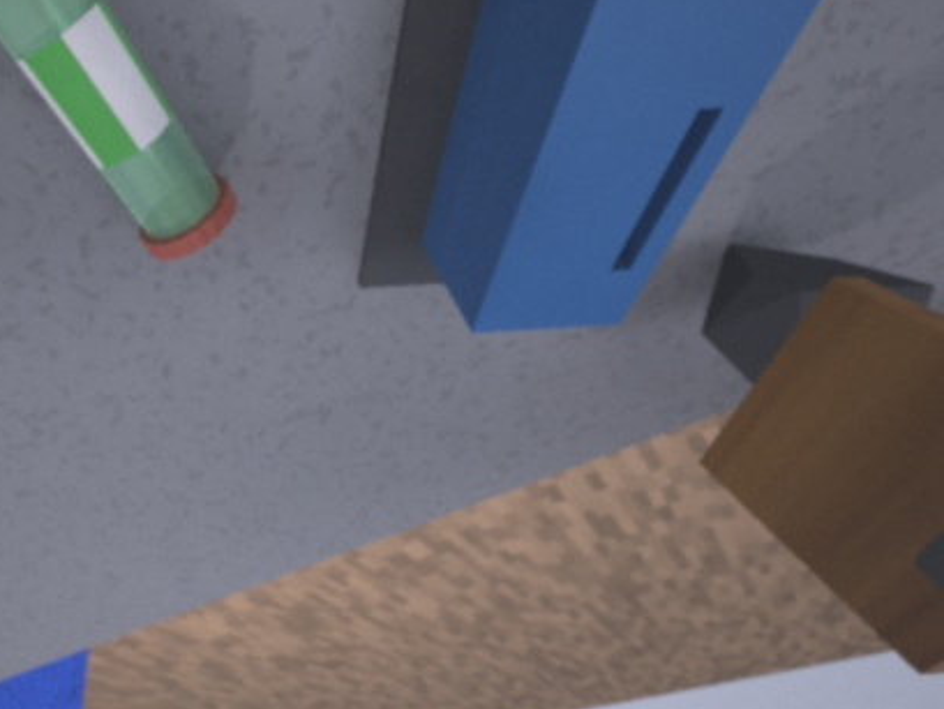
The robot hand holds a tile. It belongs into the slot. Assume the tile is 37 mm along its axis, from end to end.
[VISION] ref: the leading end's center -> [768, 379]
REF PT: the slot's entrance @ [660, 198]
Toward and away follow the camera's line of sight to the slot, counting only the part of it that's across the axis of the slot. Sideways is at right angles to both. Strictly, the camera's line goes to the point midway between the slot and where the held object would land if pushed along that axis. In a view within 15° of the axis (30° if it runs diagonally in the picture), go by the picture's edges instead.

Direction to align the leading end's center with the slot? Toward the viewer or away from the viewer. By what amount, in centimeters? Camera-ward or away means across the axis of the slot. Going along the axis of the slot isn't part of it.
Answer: 0.2 cm away
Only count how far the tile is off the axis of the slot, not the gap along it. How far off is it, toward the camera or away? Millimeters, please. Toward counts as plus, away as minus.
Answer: +2 mm
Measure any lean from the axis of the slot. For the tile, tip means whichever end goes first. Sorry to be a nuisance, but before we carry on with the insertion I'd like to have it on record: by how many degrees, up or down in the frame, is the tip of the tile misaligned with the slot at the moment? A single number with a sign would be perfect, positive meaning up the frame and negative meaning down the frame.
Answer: -8°
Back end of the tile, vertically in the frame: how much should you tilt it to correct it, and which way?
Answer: 8°, down
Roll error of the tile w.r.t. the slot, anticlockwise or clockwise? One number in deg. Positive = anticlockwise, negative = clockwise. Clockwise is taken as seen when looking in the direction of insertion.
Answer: -4
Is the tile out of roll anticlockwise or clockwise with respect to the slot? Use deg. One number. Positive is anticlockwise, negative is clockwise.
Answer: -4
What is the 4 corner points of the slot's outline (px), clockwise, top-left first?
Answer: [699, 108], [724, 107], [629, 269], [609, 271]
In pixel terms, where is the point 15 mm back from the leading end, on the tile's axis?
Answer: [862, 446]
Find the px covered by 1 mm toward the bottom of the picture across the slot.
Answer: 5.7
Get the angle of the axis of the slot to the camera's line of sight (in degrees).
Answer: 49
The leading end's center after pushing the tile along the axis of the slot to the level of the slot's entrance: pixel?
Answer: [610, 227]
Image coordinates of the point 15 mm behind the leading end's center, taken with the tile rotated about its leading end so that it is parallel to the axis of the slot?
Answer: [847, 456]
